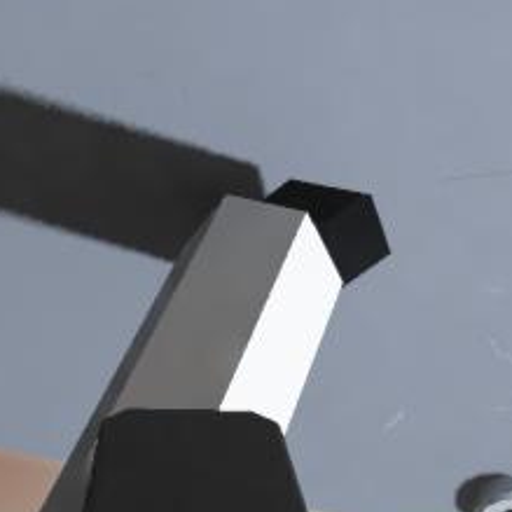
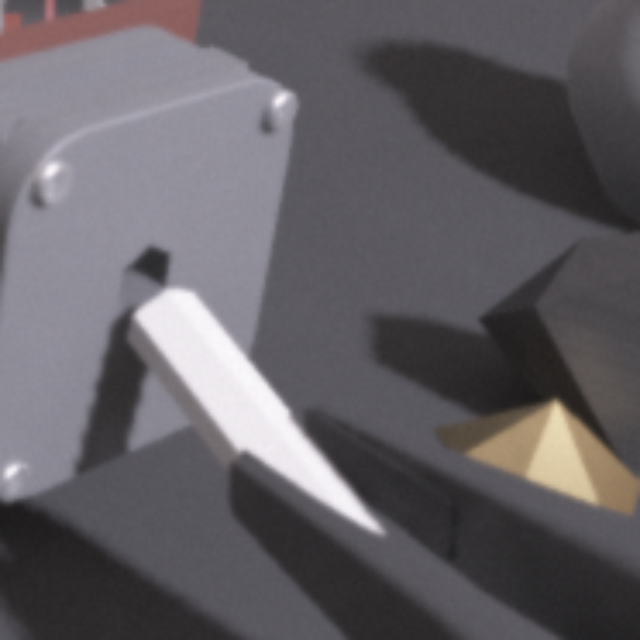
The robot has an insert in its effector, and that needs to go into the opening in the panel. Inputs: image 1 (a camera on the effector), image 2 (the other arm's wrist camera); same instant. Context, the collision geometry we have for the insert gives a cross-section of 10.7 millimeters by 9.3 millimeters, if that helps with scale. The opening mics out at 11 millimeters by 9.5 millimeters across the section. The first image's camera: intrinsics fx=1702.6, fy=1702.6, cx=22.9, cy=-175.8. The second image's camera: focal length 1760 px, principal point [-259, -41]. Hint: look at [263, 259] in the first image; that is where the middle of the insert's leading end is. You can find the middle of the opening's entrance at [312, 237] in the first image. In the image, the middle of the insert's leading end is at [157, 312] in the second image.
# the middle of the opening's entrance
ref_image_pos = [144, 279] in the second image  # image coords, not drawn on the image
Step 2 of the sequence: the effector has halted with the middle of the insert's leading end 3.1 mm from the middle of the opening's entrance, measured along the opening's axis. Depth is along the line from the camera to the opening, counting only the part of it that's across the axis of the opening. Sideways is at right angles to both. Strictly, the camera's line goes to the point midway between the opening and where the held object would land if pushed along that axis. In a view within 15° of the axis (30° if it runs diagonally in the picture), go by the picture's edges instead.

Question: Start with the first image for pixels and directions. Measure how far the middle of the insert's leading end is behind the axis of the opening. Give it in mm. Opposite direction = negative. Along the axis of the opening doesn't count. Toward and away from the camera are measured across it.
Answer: -1
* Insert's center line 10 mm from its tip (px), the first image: [223, 347]
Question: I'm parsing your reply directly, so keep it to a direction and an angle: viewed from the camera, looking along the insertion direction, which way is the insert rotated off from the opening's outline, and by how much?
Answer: counterclockwise 11.8°
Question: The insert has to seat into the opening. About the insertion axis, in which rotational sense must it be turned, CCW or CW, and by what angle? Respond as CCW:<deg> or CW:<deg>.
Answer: CW:11.8
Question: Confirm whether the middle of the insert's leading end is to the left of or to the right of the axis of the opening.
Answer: Left
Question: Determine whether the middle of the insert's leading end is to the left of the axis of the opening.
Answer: Yes
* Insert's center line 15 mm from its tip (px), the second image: [224, 399]
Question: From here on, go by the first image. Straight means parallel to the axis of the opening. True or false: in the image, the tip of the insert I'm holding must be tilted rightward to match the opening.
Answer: False
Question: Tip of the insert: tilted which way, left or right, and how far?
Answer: 15.4° to the right
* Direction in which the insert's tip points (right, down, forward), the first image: [0.37, -0.32, 0.87]
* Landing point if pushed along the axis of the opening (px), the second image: [140, 302]
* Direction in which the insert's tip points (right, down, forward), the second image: [-0.43, -0.61, 0.67]
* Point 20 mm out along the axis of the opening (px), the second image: [261, 351]
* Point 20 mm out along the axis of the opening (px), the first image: [330, 484]
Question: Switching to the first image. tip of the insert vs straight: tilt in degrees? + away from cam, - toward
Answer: +12.0°
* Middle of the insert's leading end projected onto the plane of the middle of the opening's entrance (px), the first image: [262, 226]
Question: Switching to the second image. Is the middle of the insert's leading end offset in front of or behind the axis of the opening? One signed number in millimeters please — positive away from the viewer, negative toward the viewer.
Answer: +2
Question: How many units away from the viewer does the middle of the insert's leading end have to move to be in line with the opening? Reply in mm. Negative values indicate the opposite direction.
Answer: -2
